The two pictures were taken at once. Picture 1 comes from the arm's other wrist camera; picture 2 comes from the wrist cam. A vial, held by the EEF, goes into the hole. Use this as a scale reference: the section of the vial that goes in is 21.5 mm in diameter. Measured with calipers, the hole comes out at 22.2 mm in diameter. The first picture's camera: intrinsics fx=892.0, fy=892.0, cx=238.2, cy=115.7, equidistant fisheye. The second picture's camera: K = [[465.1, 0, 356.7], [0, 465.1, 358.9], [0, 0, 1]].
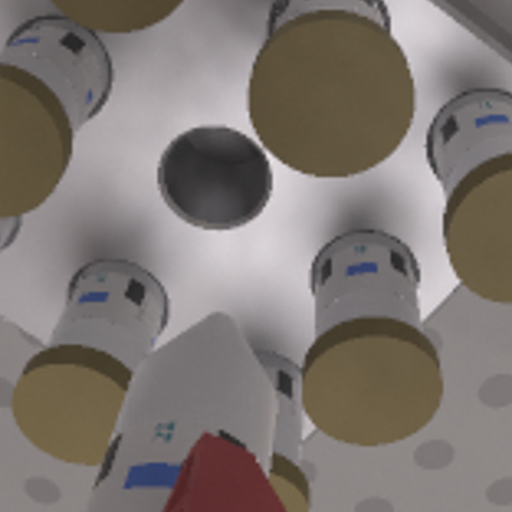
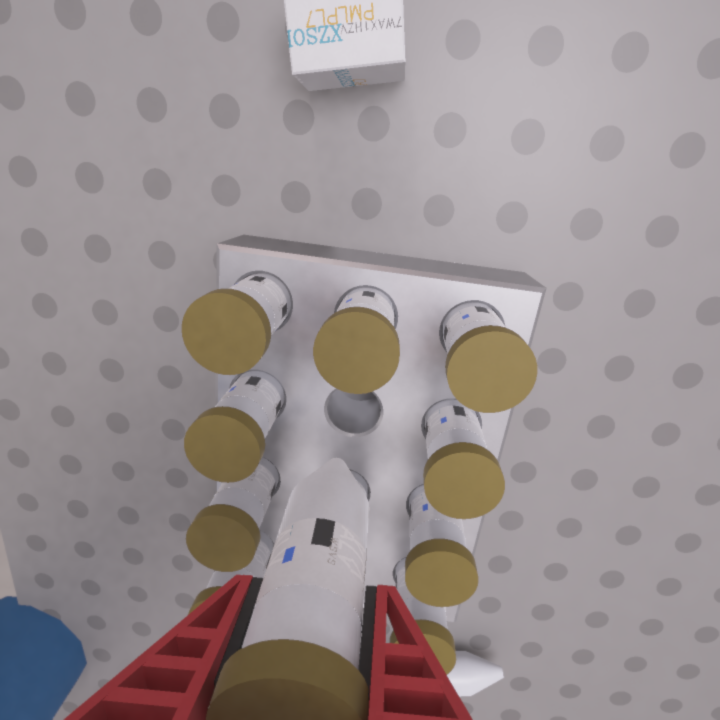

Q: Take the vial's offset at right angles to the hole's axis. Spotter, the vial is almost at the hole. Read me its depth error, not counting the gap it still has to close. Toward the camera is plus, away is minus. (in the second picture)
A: +6.8 mm
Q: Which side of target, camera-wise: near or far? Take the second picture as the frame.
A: Near.
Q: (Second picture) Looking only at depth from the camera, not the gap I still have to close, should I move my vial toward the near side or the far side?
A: Toward the far side.
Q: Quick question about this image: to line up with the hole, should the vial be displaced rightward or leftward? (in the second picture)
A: It should be displaced rightward.
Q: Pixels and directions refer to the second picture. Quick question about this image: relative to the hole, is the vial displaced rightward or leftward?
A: It's displaced leftward.
